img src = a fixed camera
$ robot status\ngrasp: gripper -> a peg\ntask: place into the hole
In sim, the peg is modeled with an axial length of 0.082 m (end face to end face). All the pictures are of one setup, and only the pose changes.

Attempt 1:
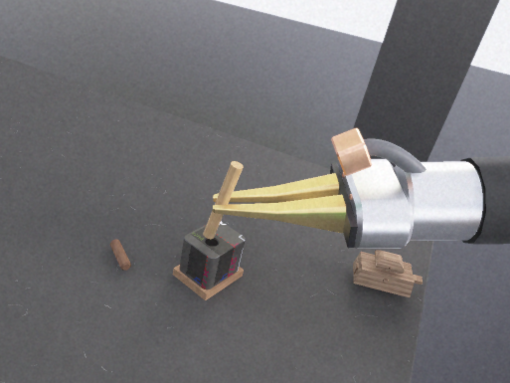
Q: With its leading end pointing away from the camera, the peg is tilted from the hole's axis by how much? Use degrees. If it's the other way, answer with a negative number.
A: +1
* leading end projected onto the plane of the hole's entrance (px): [207, 241]
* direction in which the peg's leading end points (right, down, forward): [-0.28, 0.77, 0.58]

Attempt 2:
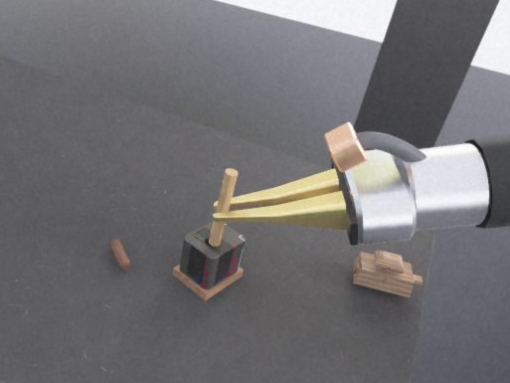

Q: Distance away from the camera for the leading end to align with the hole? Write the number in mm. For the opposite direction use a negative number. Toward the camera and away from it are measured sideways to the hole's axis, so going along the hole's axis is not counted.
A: +3

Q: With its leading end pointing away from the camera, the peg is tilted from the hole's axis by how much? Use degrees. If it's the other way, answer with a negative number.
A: +3
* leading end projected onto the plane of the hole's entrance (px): [214, 243]
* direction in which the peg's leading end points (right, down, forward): [-0.16, 0.78, 0.61]

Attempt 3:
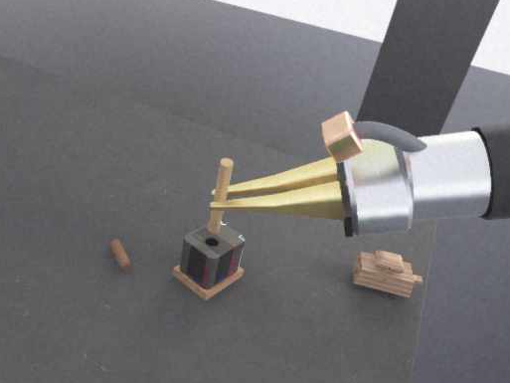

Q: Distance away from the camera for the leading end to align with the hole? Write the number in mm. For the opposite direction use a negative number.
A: -6

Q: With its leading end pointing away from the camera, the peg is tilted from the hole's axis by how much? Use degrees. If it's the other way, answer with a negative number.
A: +9
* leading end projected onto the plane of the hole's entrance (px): [212, 237]
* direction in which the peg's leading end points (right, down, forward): [-0.11, 0.73, 0.68]
